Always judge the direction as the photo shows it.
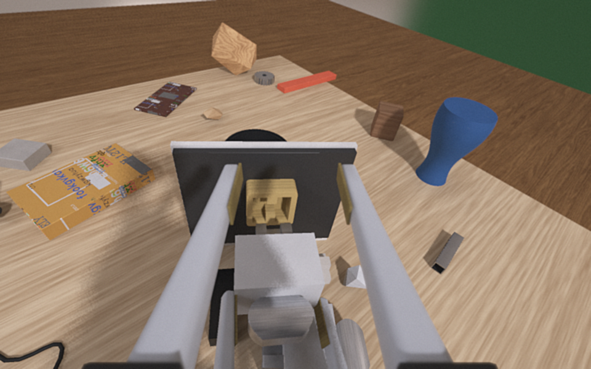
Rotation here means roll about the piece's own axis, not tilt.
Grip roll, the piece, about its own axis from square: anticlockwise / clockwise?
anticlockwise

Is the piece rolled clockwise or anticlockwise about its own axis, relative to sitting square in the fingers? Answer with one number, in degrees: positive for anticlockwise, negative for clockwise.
19
